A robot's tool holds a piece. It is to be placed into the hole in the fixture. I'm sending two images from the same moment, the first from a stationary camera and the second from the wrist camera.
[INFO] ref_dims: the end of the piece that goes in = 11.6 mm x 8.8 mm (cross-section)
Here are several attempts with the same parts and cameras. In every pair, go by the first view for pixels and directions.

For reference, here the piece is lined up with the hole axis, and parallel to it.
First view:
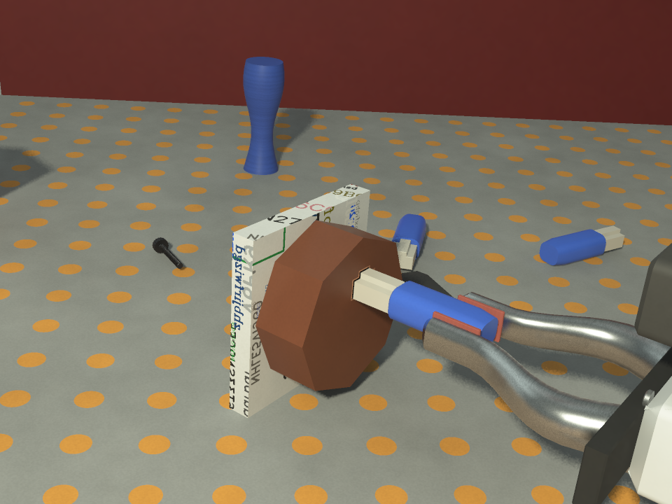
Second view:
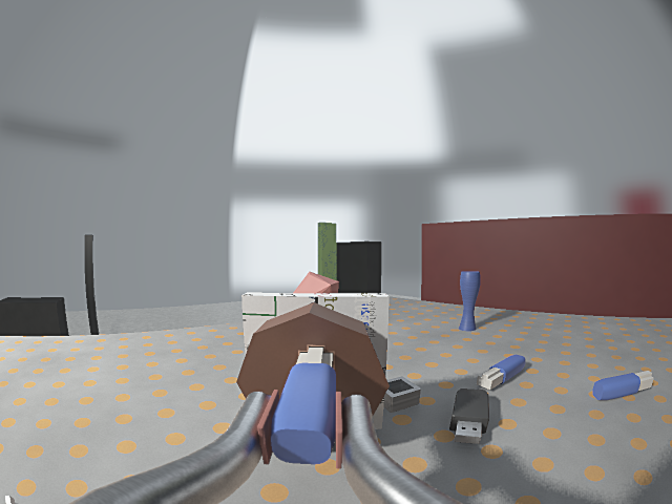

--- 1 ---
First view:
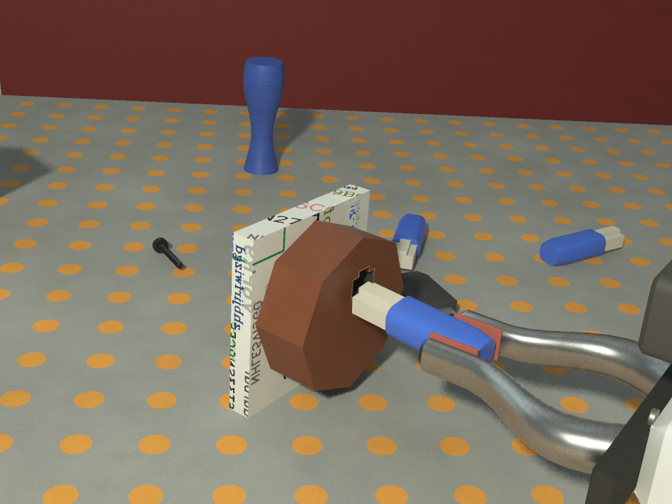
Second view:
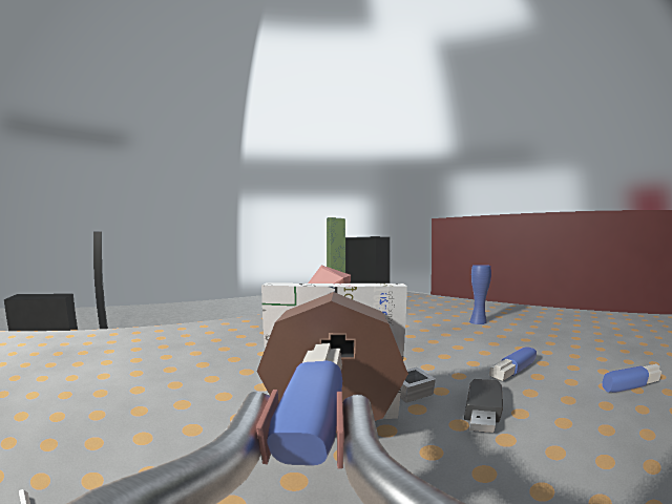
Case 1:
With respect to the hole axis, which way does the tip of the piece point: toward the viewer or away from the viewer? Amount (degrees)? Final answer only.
2° away
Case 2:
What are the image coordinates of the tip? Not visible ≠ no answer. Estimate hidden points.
(362, 297)
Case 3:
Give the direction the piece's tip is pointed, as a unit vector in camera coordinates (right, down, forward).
[-0.76, -0.36, 0.54]
